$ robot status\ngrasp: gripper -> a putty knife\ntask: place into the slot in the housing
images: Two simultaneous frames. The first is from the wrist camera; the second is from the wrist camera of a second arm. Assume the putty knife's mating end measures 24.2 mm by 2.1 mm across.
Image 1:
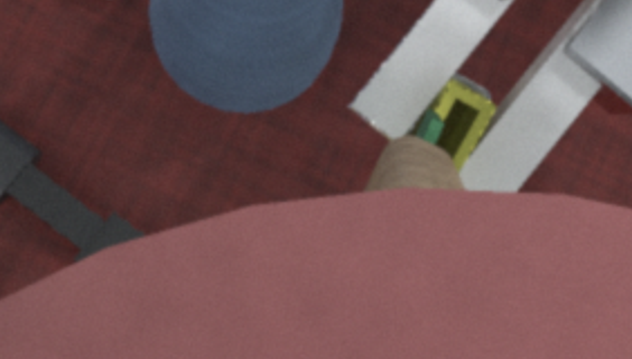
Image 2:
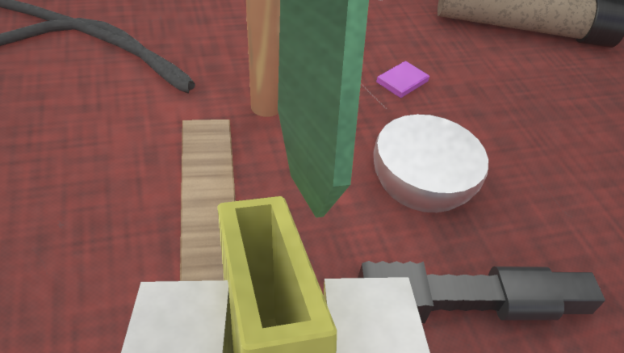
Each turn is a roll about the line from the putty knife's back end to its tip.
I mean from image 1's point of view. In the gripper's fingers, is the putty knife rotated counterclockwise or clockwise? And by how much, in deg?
26.9° clockwise
